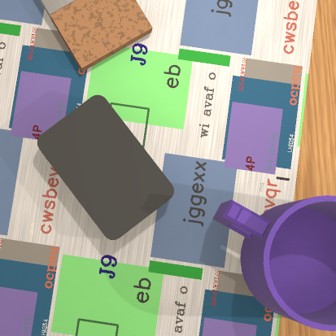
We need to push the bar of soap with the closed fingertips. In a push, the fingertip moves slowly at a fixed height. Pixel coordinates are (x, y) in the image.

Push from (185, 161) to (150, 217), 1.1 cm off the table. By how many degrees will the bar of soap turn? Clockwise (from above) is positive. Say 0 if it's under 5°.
31
